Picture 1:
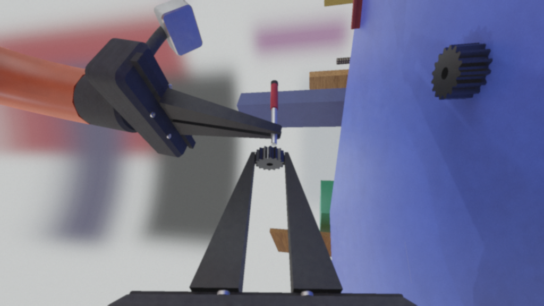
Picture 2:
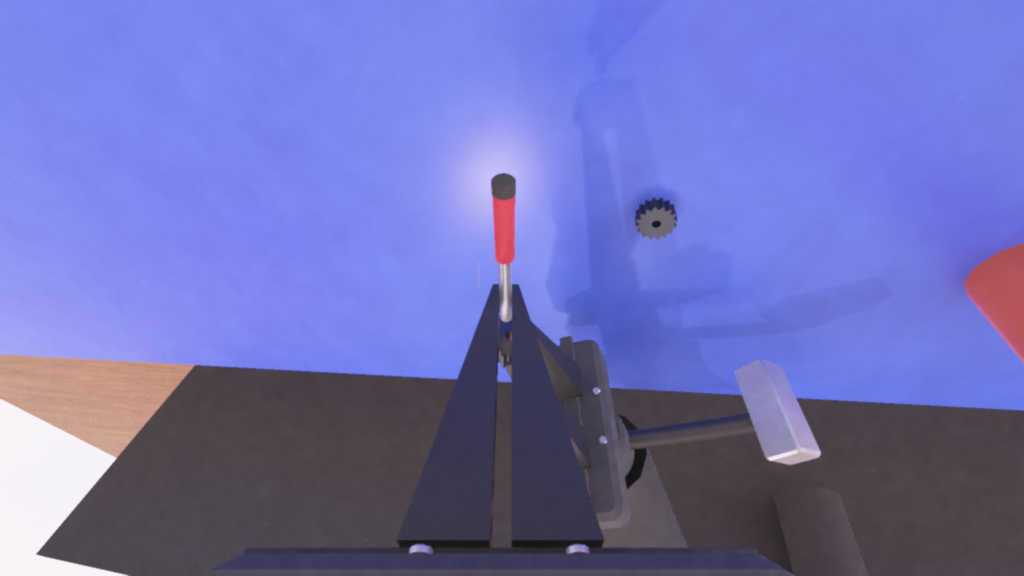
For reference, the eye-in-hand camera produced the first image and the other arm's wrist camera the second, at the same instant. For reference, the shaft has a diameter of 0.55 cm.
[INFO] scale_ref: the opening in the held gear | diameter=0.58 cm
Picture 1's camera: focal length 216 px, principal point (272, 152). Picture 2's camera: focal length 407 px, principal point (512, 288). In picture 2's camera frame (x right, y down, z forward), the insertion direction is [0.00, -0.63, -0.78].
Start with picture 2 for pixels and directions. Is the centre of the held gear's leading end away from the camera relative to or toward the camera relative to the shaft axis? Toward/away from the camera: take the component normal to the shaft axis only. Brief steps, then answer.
Picture 2: leading end at (511, 335), shaft at (506, 317)
Picture 1: leading end at (269, 152), shaft at (274, 144)
Let g be the gap along the axis, d the offset away from picture 2's camera, and s the offset to the right in picture 2
s ≈ 2.3 mm
In picture 2 it looks 8.6 mm out along the axis: 0.57 g - 0.82 d + 0.01 s = 8.6
In picture 1 it looks 7.1 mm out along the axis: 0.86 g + 0.01 d - 0.51 s = 7.1
Solving: g = 9.7 mm, d = -3.7 mm
Final answer: toward

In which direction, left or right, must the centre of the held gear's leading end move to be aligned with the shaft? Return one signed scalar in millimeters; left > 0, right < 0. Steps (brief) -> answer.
Leading end at (511, 335), shaft at (506, 317)
Gap along the axis ≈ 9.7 mm
Pushed straight on, it lands at (511, 323)
Its miss has a component of 4.9 px right
Scale that way ≈ 2.14 px/mm
Offset = 4.9 / 2.14 = 2.3 mm
Final answer: 2.3
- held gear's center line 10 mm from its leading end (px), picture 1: (269, 163)
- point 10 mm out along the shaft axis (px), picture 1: (274, 154)
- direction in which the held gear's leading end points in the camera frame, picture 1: [0.01, -0.88, 0.48]
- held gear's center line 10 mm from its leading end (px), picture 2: (511, 345)
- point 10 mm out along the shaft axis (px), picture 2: (506, 329)
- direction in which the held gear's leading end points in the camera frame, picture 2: [0.00, -0.63, -0.78]
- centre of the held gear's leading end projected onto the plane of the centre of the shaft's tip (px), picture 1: (270, 143)

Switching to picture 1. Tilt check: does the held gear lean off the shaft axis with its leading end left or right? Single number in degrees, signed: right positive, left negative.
0

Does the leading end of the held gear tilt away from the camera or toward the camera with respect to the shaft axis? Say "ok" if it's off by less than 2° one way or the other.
ok
